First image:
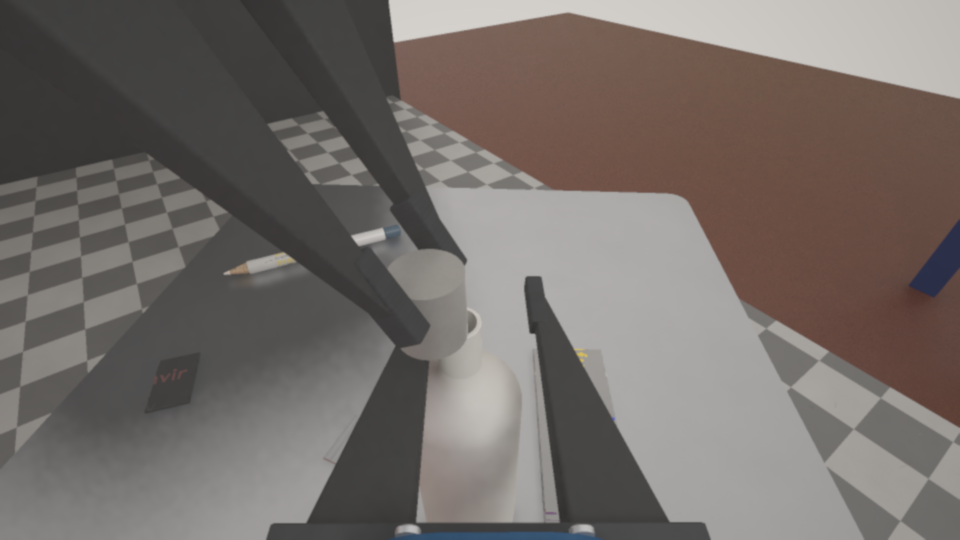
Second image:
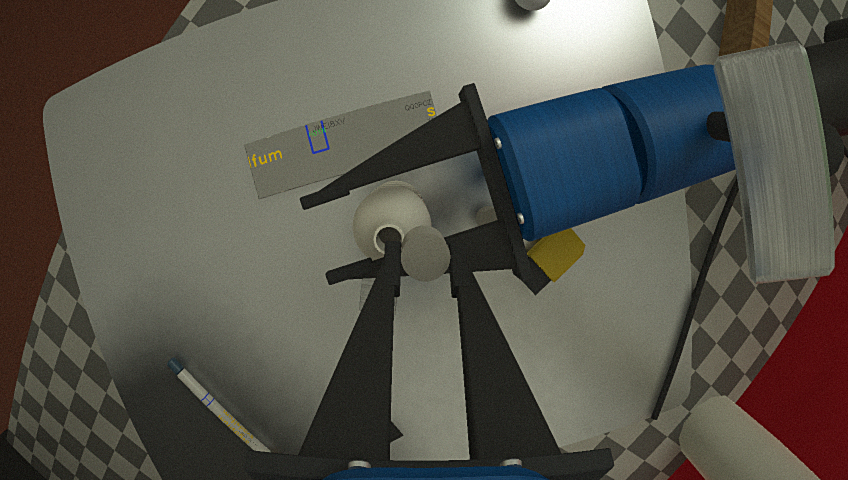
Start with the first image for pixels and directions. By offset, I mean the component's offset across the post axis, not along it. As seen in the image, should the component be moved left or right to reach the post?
Right
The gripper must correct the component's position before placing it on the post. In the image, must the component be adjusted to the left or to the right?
To the right
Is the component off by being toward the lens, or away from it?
Toward the lens, 12.8 mm.
